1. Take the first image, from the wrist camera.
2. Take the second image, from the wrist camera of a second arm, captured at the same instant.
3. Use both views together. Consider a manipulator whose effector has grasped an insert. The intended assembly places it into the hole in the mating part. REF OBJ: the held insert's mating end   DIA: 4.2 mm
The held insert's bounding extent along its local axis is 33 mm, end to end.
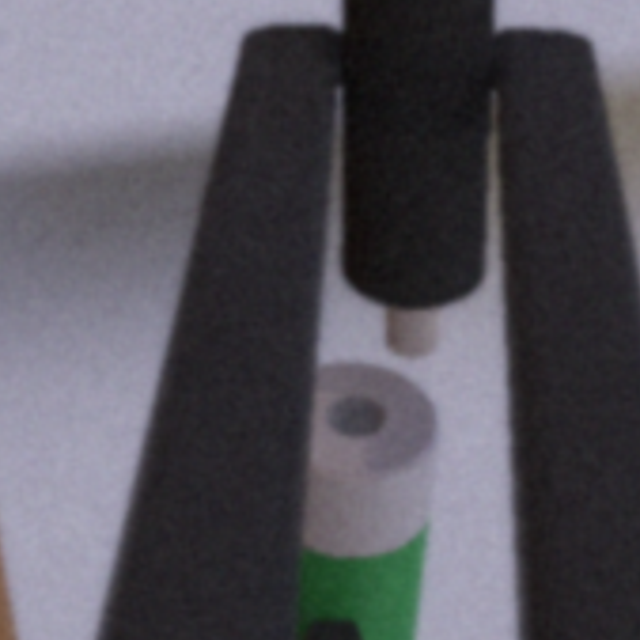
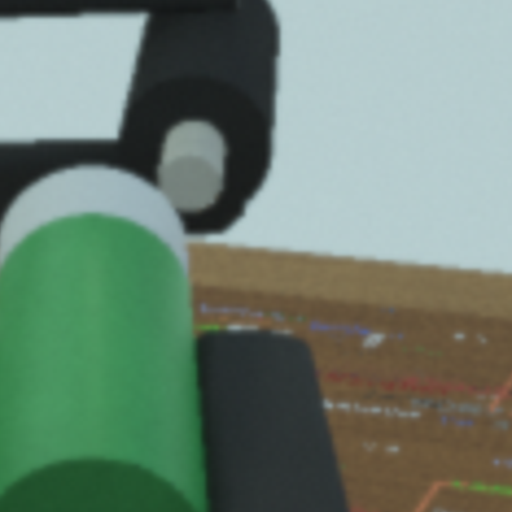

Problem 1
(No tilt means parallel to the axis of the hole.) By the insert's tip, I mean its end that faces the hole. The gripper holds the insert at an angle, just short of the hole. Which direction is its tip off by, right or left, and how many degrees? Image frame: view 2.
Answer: Left, 4.8 degrees
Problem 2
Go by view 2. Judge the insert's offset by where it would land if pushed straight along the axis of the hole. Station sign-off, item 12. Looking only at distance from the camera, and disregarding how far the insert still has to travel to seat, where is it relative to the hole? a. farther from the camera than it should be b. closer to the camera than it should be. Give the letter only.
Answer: b
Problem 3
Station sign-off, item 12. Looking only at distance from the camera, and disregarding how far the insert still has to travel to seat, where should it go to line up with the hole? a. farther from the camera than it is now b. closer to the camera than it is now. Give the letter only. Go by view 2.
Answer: a
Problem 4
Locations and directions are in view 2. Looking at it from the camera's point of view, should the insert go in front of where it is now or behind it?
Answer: behind
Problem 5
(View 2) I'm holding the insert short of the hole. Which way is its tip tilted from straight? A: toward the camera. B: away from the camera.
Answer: A
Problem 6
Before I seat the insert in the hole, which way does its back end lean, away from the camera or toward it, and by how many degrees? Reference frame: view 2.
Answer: Away from the camera, by 3.8 degrees.
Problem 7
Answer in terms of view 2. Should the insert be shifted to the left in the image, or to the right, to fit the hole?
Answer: It should be shifted to the left.
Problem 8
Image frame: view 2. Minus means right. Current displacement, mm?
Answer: -7 mm
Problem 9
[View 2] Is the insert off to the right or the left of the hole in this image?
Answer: The right
